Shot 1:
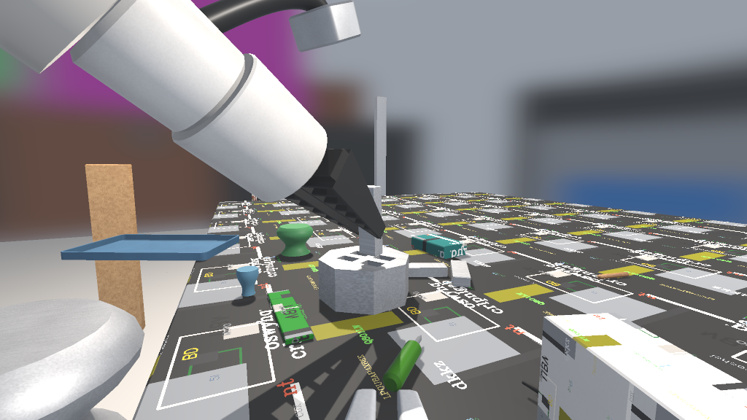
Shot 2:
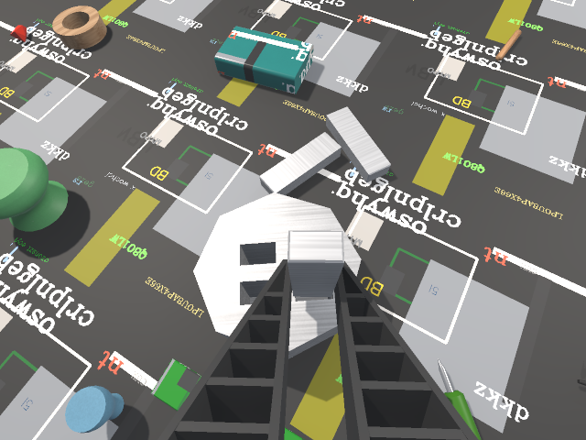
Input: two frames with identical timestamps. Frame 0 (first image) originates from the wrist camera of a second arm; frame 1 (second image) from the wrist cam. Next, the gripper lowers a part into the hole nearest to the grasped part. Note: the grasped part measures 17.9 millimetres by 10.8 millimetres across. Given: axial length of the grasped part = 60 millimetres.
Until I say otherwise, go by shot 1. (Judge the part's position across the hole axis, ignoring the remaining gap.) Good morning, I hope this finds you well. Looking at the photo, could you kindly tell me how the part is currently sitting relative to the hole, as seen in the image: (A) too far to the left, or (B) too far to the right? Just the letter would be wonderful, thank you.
A

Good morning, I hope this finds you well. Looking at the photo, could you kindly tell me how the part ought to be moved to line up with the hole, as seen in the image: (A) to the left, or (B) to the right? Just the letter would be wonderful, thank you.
B

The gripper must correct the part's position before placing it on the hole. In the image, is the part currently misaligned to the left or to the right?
To the left

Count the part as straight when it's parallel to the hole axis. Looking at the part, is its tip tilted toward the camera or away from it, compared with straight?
away

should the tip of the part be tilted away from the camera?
no

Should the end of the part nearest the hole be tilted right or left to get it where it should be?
left

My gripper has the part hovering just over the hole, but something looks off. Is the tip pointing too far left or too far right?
Too far right.
